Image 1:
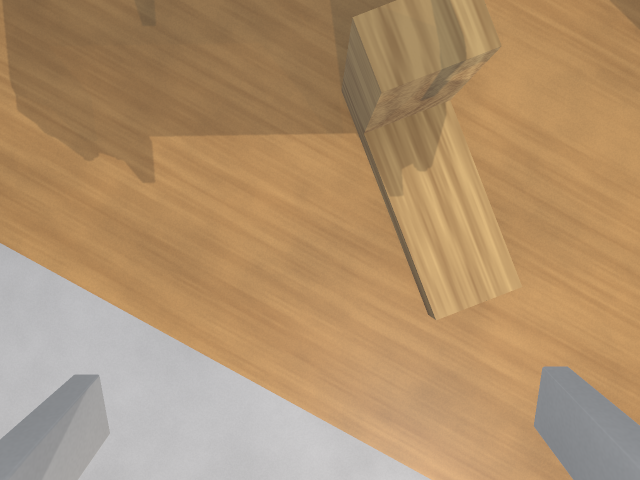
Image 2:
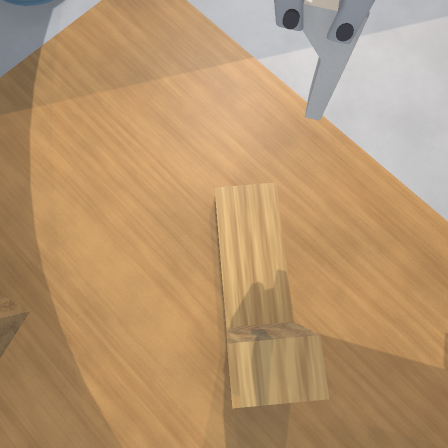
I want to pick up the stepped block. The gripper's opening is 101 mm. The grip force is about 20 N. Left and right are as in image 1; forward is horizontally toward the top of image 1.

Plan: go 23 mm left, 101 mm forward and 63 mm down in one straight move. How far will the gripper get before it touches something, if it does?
About 99 mm
